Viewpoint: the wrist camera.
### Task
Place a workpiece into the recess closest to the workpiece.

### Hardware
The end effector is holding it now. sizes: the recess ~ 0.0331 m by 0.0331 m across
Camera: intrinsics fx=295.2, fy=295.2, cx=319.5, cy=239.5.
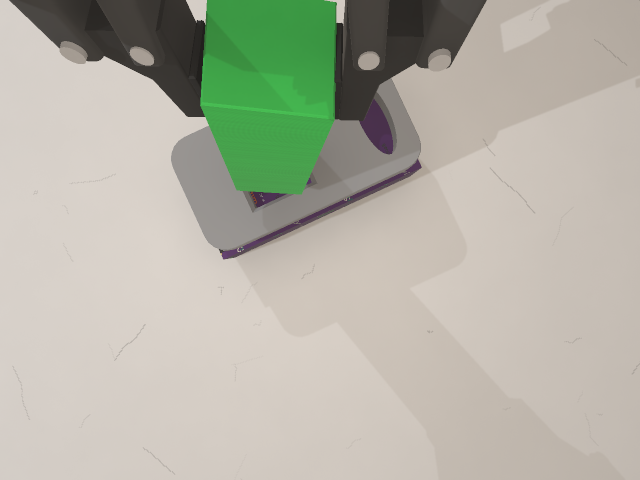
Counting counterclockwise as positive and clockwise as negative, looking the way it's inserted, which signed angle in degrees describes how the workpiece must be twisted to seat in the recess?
27°
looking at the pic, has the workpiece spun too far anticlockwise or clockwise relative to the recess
clockwise
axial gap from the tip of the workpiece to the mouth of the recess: 6.7 mm
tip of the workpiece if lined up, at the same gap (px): [267, 162]
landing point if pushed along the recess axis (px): [273, 165]
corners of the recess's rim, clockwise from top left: [228, 150], [285, 124], [312, 181], [254, 208]
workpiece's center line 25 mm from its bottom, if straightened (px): [260, 145]
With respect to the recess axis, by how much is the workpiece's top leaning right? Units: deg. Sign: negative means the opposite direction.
+10
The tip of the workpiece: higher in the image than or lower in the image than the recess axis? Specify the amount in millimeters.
0.4 mm higher
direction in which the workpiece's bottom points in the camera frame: [-0.17, 0.09, 0.98]
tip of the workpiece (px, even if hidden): [270, 161]
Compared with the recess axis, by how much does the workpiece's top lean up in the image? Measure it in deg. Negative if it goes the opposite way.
+5
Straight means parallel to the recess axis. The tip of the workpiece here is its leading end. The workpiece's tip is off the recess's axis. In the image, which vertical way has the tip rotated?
Down
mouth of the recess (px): [270, 166]
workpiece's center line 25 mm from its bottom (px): [271, 140]
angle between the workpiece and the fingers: 12°
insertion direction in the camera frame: [0.01, 0.01, 1.00]
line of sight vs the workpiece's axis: 20°
